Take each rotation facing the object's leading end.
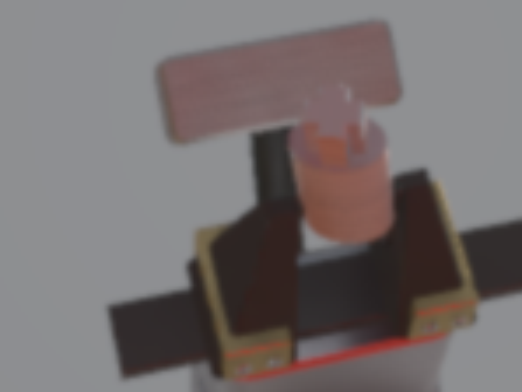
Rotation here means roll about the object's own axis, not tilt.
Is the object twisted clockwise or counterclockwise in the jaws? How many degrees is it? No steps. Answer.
clockwise, 18°

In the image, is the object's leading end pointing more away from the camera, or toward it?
toward
